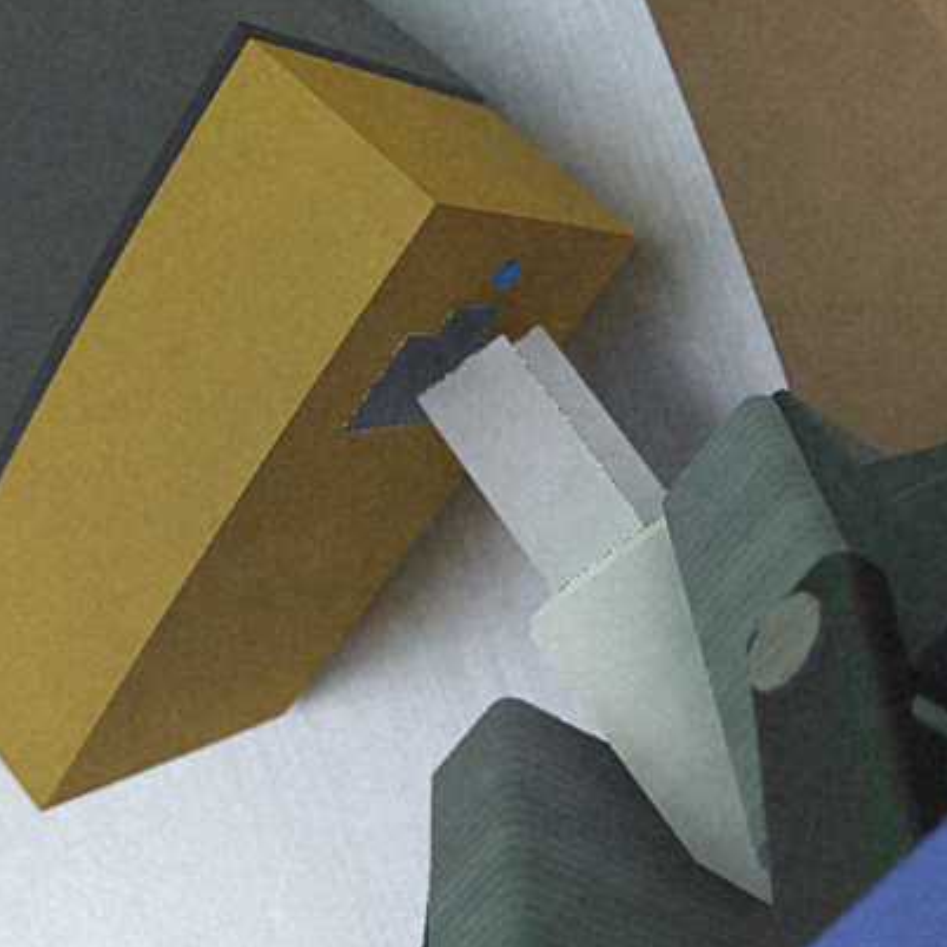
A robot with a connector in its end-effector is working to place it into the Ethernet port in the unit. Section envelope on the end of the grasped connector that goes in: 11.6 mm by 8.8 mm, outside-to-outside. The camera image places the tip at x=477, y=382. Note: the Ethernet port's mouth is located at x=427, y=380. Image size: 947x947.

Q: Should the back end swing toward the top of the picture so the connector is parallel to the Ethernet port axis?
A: Yes
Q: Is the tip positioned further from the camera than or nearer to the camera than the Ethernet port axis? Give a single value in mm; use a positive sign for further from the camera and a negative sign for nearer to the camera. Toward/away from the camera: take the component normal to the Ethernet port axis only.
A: 3
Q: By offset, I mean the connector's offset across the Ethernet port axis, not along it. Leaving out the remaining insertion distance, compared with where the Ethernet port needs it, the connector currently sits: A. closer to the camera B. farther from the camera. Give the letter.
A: B
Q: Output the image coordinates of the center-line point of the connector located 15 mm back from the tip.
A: x=613, y=567
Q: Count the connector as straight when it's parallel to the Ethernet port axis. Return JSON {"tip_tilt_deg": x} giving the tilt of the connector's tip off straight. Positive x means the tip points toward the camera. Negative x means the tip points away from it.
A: {"tip_tilt_deg": 4}
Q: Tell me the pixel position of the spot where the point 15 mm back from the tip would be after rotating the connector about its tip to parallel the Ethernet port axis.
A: x=642, y=538
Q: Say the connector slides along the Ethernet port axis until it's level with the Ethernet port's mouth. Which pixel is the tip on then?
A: x=464, y=370
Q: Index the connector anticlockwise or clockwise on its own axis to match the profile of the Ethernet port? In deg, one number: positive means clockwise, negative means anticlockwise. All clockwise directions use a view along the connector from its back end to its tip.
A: -21
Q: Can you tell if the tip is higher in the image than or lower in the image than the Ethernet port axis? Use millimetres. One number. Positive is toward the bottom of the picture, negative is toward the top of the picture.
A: -2
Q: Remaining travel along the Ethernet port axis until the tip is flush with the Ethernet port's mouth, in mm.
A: 1 mm
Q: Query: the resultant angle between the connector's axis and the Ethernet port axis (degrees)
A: 11
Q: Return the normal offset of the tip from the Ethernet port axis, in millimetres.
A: 4
